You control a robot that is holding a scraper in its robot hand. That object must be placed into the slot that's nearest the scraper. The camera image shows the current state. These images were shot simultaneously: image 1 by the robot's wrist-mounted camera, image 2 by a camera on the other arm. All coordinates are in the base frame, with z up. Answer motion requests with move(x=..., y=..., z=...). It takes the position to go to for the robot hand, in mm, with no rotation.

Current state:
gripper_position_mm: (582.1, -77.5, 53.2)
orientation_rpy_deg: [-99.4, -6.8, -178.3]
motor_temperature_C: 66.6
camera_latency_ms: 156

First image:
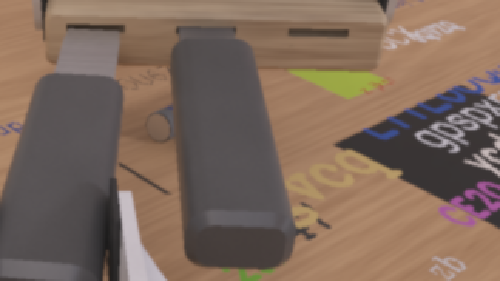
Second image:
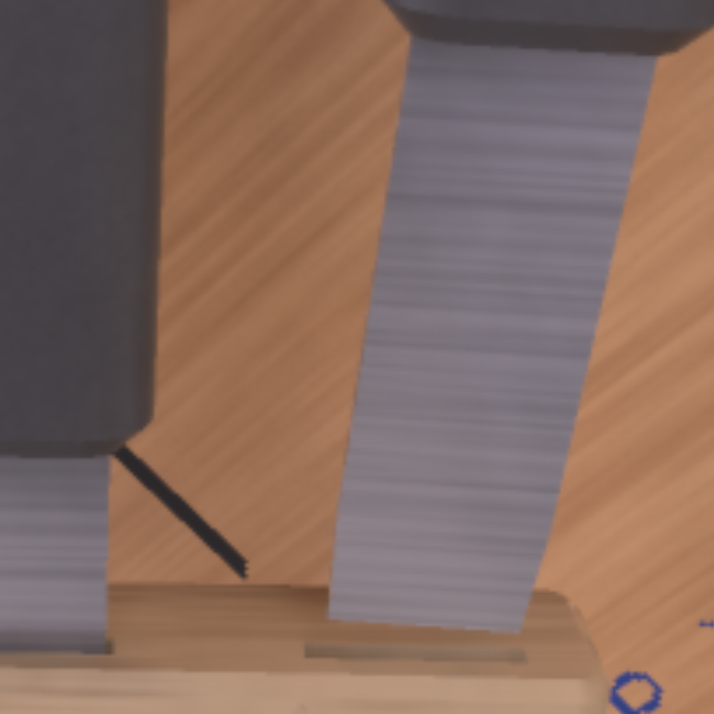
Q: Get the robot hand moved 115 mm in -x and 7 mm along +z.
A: move(x=467.1, y=-77.5, z=60.2)
